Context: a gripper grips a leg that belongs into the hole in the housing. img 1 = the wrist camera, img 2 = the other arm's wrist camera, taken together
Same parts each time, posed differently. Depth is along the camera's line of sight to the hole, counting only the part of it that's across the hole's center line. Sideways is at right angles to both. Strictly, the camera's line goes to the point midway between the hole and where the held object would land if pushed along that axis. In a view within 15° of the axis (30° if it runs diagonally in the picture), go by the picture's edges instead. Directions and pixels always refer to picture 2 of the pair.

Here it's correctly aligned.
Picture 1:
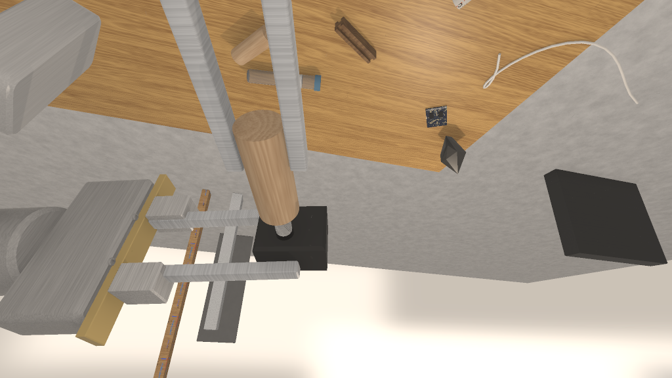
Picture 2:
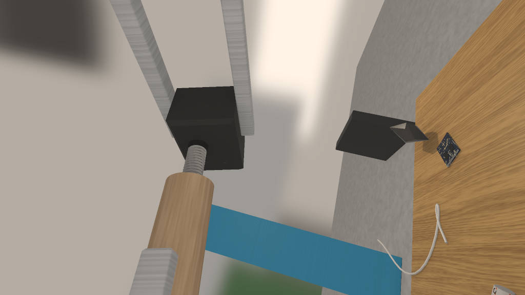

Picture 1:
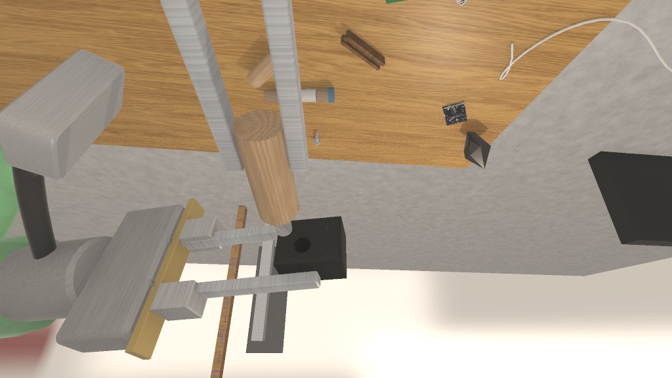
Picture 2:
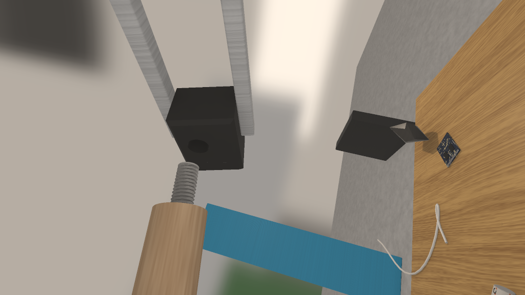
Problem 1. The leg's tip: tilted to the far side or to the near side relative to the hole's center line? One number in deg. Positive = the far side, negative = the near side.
-8
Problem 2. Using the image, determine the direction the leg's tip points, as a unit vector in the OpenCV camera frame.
[0.00, -0.85, 0.52]

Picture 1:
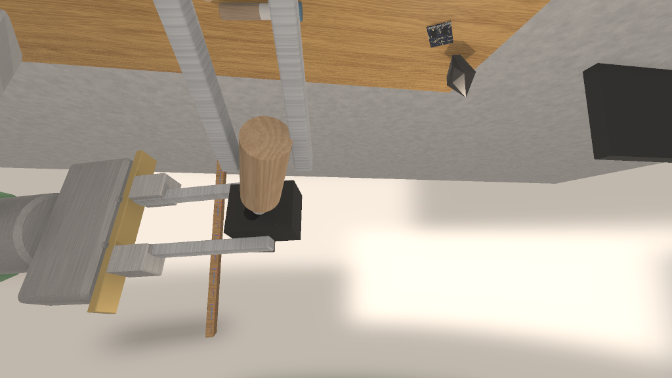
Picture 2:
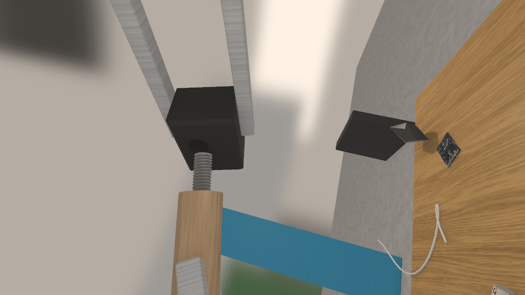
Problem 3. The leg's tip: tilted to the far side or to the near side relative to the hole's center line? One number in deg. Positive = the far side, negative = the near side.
-20
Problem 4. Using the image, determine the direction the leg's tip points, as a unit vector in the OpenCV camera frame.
[-0.03, -0.95, 0.31]

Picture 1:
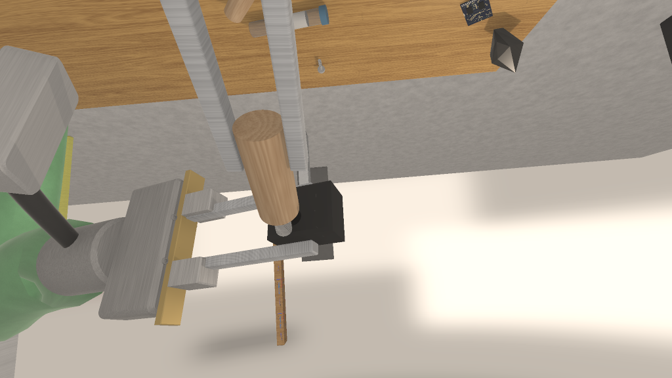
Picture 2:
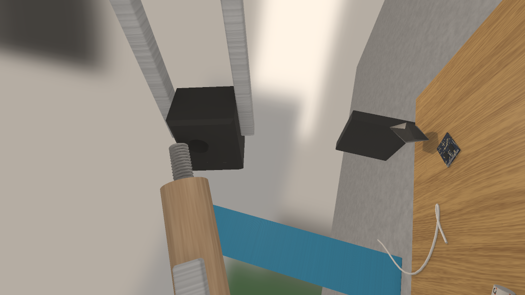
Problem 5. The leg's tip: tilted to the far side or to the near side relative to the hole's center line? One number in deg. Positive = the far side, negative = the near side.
-11
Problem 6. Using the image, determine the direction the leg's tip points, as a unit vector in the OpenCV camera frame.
[-0.28, -0.89, 0.36]

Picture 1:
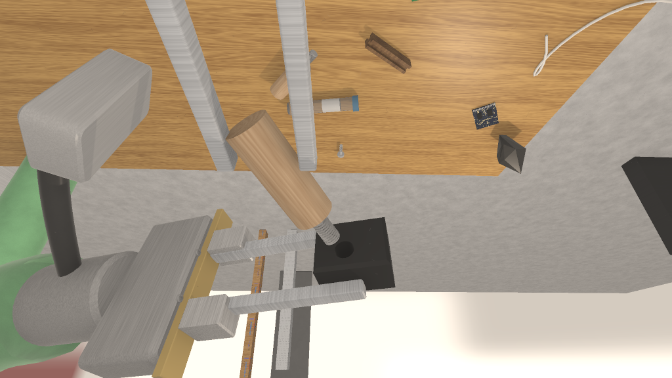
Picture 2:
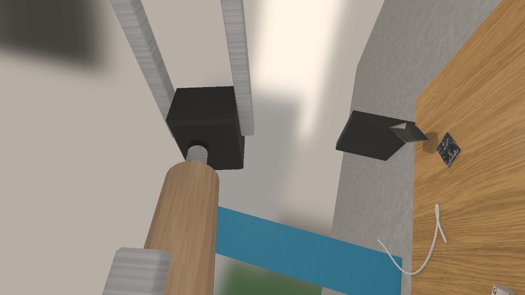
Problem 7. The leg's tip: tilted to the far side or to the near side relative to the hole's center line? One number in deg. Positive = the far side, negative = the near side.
18
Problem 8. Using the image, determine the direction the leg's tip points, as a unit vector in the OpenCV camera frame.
[-0.12, -0.55, 0.82]

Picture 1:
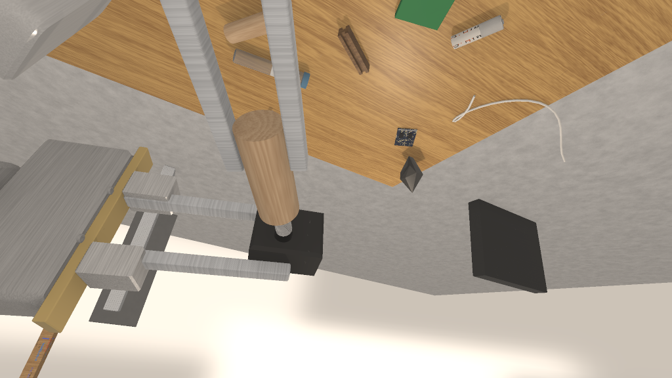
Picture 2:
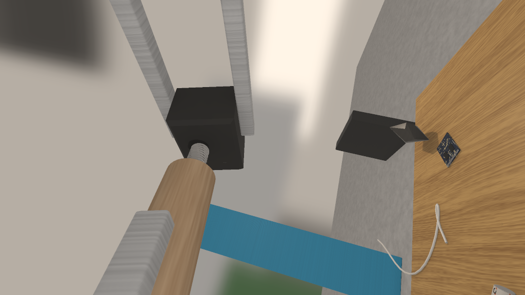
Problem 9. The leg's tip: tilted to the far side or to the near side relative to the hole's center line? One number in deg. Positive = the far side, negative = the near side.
15
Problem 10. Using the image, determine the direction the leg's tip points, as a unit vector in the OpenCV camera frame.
[-0.02, -0.57, 0.82]
